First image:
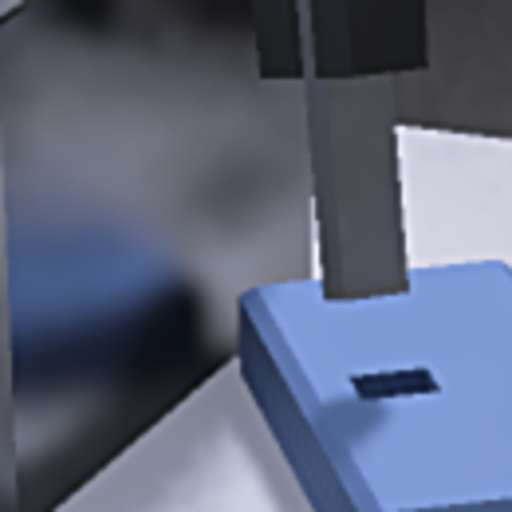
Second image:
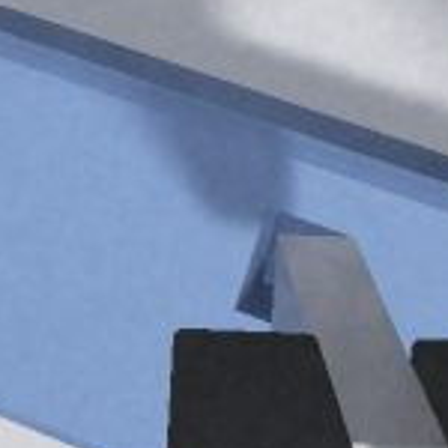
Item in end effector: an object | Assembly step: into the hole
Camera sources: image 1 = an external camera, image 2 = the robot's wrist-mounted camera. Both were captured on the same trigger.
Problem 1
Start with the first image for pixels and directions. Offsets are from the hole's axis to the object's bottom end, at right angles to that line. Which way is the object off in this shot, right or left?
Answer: It's off to the left.
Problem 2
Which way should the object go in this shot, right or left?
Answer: It should go right.
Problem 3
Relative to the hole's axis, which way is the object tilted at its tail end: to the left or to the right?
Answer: left
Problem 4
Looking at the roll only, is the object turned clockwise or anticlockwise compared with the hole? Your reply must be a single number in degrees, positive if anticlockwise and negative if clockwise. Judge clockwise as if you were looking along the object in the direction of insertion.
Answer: 13.3
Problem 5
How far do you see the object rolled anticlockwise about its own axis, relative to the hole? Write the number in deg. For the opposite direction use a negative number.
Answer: 13.3
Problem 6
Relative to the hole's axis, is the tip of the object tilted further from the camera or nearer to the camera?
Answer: nearer
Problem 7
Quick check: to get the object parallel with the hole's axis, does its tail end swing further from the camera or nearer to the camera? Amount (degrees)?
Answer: 18.0 deg nearer
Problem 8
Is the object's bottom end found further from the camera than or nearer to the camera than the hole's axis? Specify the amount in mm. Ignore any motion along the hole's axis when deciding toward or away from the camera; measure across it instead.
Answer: 2.4 mm further
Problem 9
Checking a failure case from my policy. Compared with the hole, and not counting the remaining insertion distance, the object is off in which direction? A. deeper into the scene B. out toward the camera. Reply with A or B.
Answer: A
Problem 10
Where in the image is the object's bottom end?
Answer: (366, 296)
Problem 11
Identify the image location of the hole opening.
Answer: (394, 384)
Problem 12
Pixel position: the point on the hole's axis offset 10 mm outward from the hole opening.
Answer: (395, 302)
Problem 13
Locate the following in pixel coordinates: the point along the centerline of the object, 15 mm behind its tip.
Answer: (355, 162)
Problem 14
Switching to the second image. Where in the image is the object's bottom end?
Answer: (312, 286)
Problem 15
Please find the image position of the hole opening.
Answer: (290, 273)
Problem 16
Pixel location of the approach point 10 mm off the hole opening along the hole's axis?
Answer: (262, 303)
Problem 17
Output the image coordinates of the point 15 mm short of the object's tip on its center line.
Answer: (337, 360)
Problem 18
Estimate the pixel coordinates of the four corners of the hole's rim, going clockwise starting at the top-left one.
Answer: (267, 206), (348, 235), (312, 339), (234, 309)
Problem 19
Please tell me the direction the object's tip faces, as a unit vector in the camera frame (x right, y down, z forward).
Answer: [0.09, -0.29, 0.95]
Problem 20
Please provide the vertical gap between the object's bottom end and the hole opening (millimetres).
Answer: 9.7
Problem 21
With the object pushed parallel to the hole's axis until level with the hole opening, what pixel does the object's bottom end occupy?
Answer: (336, 257)
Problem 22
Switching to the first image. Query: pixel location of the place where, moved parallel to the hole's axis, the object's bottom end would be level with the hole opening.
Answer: (366, 375)
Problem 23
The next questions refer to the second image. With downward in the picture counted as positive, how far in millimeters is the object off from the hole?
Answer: -1.7 mm
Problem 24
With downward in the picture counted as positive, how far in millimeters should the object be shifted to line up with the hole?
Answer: +1.7 mm
